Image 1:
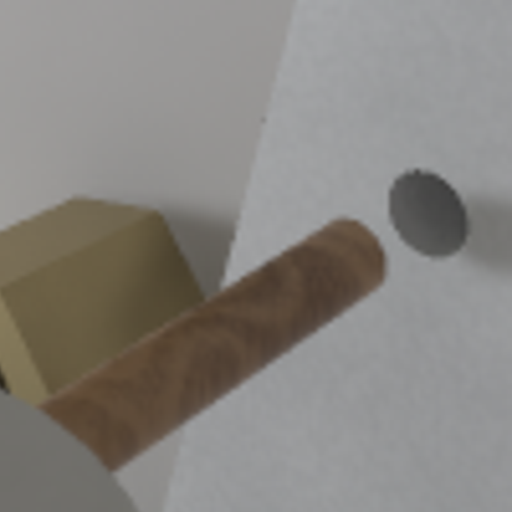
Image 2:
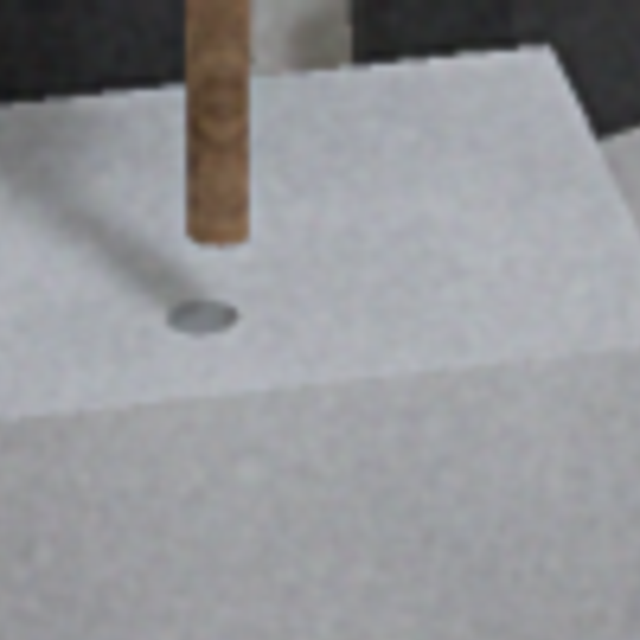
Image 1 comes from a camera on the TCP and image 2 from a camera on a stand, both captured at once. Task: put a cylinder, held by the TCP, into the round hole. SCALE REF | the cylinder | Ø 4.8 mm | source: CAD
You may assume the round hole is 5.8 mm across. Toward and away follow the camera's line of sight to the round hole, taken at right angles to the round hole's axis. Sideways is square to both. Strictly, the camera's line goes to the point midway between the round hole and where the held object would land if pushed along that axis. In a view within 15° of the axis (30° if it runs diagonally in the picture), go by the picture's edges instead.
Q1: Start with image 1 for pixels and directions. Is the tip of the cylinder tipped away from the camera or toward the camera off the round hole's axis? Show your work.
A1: If it were straight, the cylinder would be seen about 35° from end-on
It's seen about 38° from end-on
Its back end leans 38 - 35 = 3° away from the camera, so its tip points toward the camera
Answer: toward

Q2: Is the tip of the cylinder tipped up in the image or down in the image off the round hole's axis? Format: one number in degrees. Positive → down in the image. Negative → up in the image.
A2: -1

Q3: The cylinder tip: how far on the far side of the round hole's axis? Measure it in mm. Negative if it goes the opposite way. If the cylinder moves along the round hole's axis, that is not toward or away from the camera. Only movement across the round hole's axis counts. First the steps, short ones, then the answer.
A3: Image 1: tip at (353, 255), round hole at (427, 214)
Image 2: tip at (217, 233), round hole at (201, 317)
Let g be the gap along the axis, d the offset away from image 1's camera, and s the offset downward in image 1
s ≈ -0.2 mm
In image 1 it looks 5.6 mm out along the axis: 0.54 g + 0.84 d = 5.6
In image 2 it looks 6.2 mm out along the axis: 0.9 g - 0.2 d + 0.39 s = 6.2
Solving: g = 7.4 mm, d = 1.9 mm
Answer: 1.9
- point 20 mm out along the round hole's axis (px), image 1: (275, 305)
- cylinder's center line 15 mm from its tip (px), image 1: (226, 339)
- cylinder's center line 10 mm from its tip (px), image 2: (218, 111)
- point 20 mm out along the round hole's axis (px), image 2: (187, 75)
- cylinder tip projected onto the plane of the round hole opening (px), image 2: (222, 322)
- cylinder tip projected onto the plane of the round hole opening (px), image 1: (406, 223)
